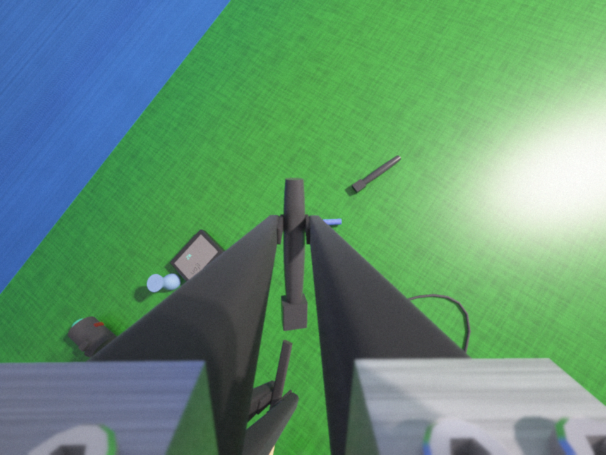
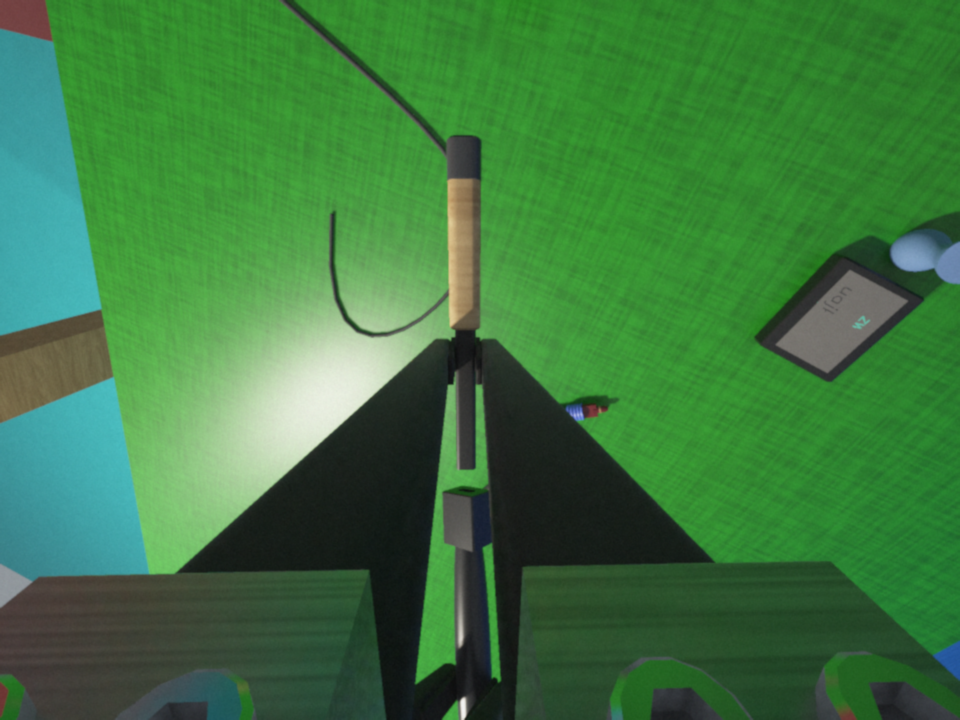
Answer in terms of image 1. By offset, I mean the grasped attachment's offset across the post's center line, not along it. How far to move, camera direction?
2.7 mm toward the camera.
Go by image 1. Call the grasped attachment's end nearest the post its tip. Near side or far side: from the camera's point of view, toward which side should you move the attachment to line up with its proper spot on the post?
Near side
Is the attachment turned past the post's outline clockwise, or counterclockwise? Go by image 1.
counterclockwise
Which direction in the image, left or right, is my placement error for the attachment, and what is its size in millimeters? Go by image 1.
Right, 1.2 mm
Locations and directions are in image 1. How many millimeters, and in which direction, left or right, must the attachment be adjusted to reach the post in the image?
1.2 mm, left
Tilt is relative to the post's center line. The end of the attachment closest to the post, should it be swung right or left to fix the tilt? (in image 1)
It should be swung left.
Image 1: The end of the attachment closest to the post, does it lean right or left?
It leans right.
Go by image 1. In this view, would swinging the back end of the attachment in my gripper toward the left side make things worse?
Yes
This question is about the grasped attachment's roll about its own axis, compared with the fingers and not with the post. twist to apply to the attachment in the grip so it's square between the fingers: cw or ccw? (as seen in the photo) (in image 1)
cw
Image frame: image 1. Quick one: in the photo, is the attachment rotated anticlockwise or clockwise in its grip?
It's rotated anticlockwise in its grip.
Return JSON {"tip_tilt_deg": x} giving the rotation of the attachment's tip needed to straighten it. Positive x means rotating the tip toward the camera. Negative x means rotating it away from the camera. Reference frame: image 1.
{"tip_tilt_deg": 15}
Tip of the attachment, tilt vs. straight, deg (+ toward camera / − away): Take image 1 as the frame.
-15°
